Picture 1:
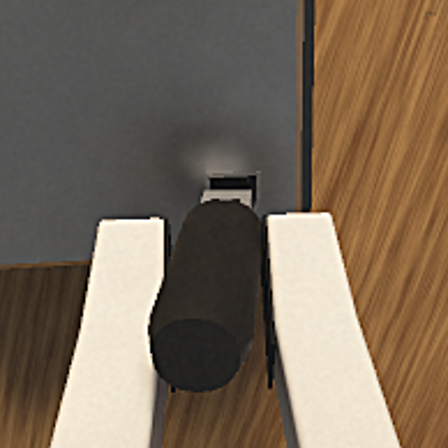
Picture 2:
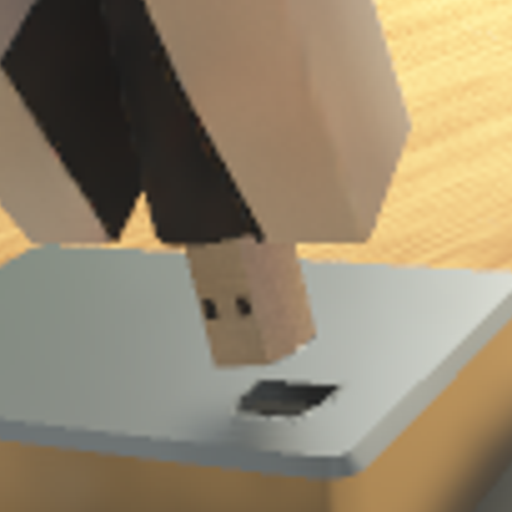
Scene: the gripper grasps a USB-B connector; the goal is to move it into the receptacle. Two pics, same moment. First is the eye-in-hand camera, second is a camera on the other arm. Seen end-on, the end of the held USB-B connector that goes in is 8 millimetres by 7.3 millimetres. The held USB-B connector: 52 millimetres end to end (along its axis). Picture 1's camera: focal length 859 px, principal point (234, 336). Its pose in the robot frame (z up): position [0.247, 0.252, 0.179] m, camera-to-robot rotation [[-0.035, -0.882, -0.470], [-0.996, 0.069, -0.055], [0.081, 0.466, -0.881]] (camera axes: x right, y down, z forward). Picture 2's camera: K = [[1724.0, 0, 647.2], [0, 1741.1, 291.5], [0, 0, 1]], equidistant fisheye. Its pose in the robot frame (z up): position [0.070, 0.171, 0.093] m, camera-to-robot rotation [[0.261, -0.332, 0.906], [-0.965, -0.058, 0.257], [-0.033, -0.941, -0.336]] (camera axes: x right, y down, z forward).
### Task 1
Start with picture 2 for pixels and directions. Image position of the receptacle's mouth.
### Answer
(282, 399)
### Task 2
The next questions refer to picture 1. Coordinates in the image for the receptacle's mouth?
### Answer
(233, 197)
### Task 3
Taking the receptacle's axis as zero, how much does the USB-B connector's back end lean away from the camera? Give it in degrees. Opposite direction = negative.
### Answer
-2.2
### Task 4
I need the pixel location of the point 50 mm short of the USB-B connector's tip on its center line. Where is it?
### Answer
(197, 347)
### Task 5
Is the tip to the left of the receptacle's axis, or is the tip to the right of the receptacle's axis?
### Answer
Left
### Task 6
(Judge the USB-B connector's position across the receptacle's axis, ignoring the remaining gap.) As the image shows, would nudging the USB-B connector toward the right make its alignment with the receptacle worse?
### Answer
No
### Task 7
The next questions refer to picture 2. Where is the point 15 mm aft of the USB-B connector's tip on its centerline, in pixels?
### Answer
(222, 192)
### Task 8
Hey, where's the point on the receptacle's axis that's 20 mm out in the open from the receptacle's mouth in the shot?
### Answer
(259, 185)
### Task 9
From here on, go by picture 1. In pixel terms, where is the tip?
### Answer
(228, 210)
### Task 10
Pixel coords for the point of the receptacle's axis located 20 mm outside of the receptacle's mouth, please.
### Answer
(243, 238)
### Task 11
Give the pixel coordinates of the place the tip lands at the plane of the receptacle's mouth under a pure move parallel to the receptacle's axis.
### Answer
(226, 201)
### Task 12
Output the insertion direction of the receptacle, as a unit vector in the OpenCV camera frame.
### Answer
[-0.08, -0.47, 0.88]
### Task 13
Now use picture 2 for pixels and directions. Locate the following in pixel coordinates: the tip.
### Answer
(261, 354)
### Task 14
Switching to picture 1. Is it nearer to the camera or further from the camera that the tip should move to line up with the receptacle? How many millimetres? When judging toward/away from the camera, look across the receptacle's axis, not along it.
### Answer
Nearer, 0.5 mm
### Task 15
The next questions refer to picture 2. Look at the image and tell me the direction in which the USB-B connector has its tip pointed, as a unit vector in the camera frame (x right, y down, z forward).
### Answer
[0.17, 0.94, 0.28]
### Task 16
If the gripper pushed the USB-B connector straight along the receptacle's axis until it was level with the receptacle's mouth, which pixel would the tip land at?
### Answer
(267, 401)
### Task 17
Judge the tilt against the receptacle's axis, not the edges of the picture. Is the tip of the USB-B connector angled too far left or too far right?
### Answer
Too far right
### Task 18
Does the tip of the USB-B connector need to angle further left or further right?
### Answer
Further left
